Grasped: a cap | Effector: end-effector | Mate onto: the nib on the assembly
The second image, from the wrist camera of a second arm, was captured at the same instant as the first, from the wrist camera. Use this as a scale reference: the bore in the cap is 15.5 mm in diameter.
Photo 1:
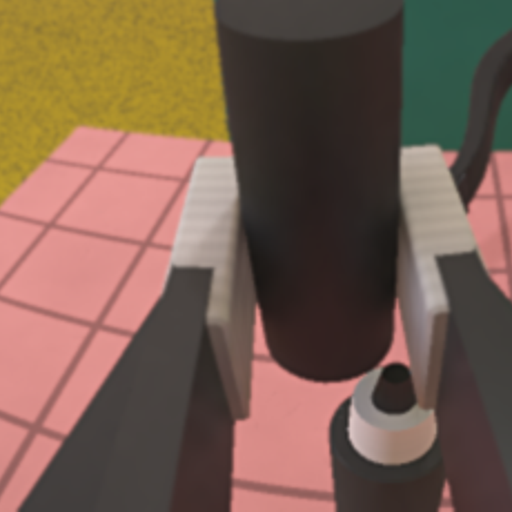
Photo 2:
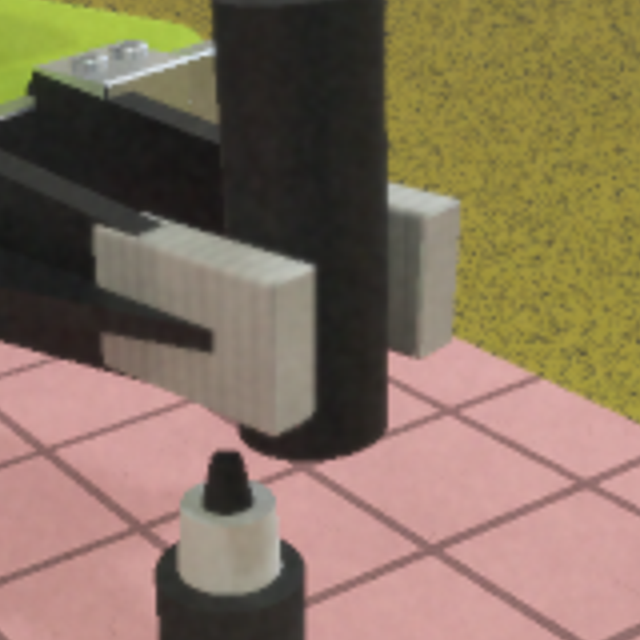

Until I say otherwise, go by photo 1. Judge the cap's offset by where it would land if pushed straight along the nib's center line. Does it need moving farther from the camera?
No.
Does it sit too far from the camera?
Yes.
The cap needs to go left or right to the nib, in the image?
Right
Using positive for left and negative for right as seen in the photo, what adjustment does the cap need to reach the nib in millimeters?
-9.7 mm
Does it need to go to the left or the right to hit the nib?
right
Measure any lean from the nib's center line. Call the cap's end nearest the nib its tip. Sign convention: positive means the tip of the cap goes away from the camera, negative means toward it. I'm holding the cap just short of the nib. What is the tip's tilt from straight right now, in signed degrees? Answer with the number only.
3.3
